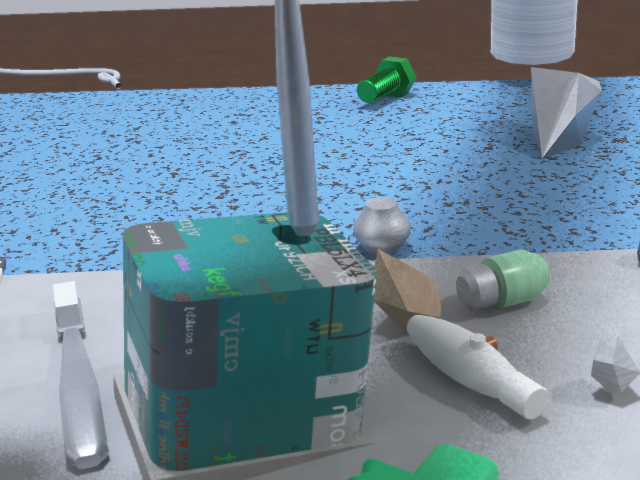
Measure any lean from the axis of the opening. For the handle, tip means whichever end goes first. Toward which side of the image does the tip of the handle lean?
Right

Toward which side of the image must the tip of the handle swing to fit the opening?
Left

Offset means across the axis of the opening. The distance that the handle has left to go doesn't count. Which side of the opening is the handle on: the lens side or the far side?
the lens side

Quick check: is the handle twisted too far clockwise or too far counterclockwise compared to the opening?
clockwise

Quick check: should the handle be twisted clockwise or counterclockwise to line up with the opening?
counterclockwise

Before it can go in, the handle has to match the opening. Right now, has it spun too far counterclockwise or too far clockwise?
clockwise

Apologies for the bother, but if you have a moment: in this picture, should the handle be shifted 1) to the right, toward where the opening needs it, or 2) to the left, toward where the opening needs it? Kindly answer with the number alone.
2
